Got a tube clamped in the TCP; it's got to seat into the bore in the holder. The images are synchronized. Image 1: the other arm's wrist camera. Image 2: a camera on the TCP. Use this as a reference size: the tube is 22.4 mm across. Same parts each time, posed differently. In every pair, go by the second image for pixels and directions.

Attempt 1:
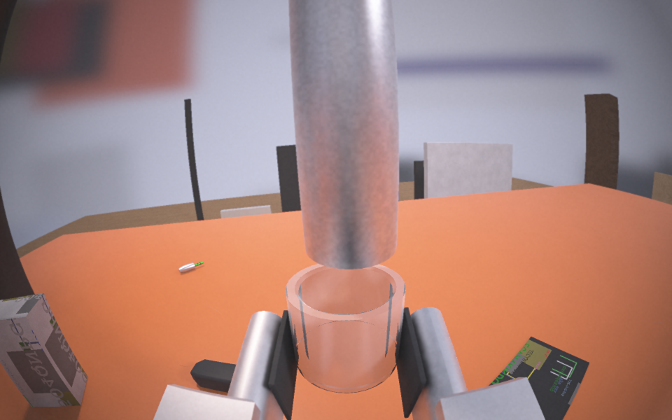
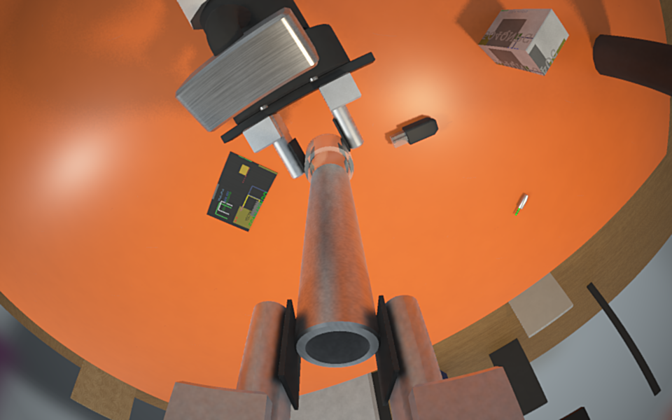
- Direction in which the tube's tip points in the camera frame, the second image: [-0.04, -0.48, 0.87]

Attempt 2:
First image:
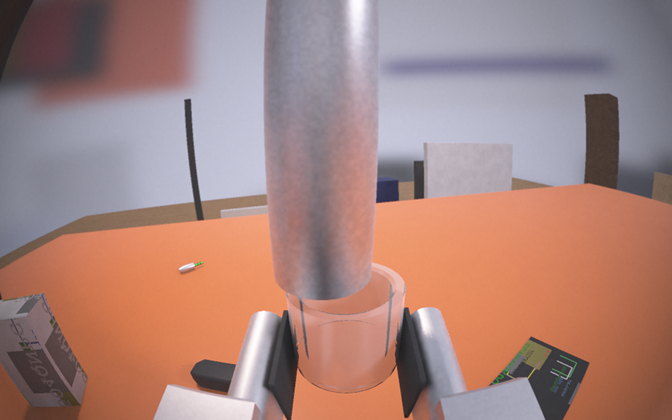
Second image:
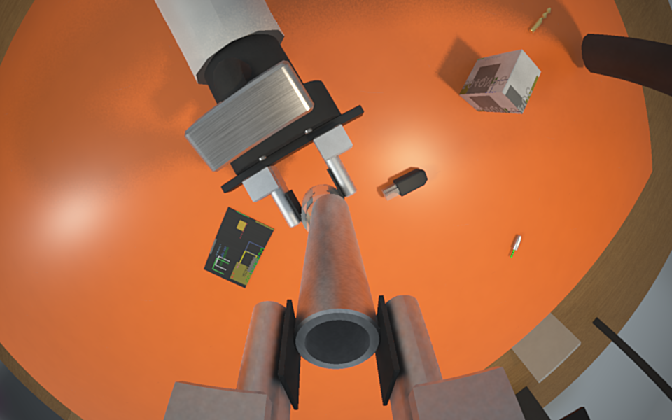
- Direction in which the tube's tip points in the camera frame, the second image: [-0.03, -0.31, 0.95]
